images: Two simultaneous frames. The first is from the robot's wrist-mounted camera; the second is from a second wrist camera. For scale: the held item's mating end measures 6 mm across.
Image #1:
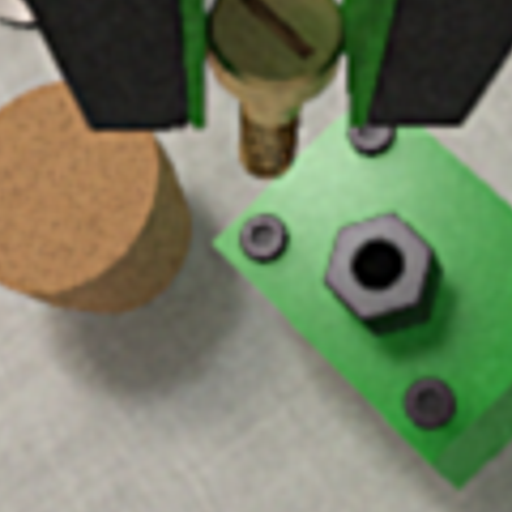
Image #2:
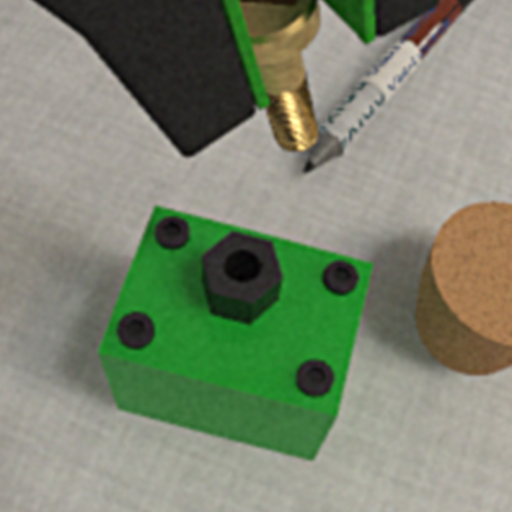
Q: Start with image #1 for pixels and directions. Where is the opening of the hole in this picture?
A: [377, 264]
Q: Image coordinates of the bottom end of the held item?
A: [267, 154]
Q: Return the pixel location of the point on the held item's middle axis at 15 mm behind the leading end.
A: [271, 93]
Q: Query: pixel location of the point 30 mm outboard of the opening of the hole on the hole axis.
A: [324, 182]
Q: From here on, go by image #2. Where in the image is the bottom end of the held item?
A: [296, 134]
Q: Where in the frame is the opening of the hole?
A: [242, 264]
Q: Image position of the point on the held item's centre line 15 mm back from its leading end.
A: [279, 71]
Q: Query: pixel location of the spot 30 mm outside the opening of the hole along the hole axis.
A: [255, 160]
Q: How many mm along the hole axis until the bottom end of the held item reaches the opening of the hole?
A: 34.8 mm
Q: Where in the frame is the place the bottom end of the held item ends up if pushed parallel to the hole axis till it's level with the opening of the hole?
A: [271, 259]
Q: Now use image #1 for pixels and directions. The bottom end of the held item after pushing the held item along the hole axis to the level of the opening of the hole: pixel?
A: [339, 254]
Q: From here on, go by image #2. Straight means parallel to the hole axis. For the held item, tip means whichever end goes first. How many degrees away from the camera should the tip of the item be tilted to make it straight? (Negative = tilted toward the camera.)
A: -10.4°
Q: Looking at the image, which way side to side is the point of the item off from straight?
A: Right
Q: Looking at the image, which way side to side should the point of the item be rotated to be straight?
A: Left
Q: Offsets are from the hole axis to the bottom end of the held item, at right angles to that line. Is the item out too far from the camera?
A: Yes
